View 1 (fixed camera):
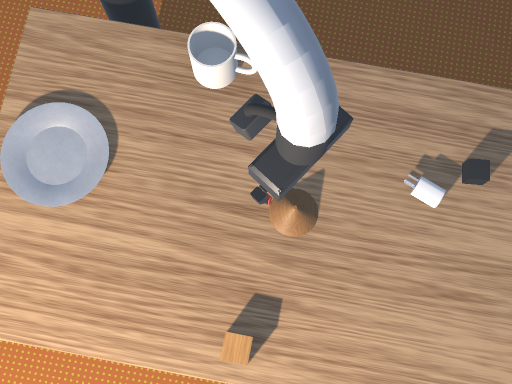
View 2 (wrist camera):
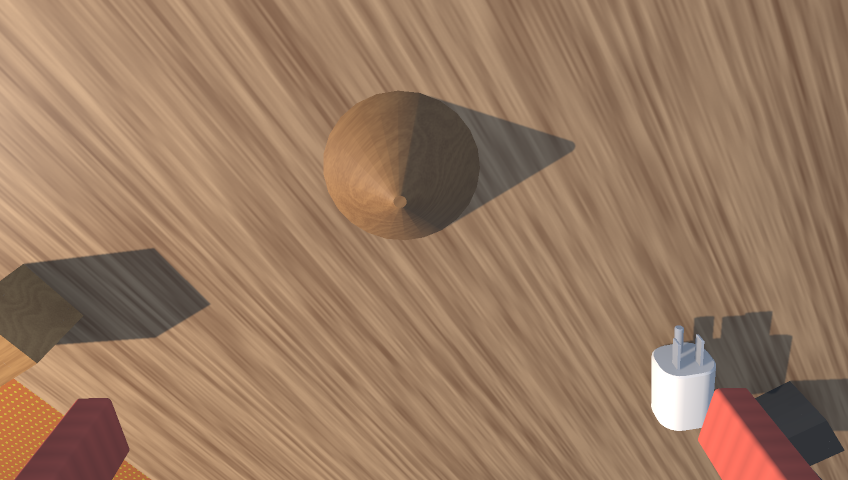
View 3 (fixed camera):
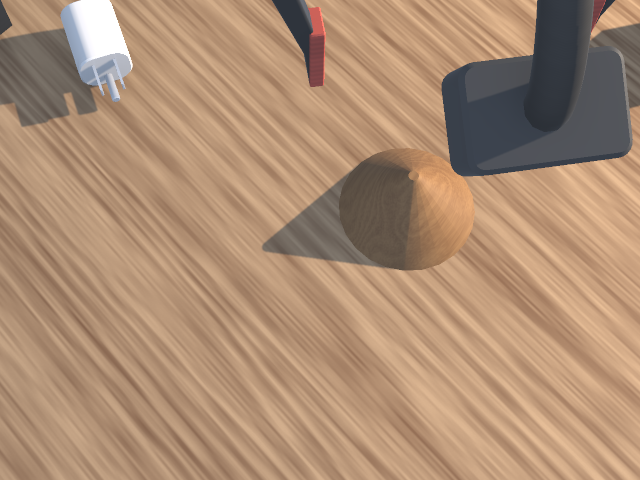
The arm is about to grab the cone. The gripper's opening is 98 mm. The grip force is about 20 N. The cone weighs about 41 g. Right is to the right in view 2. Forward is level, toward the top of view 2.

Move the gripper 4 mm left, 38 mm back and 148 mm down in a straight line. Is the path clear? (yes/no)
yes
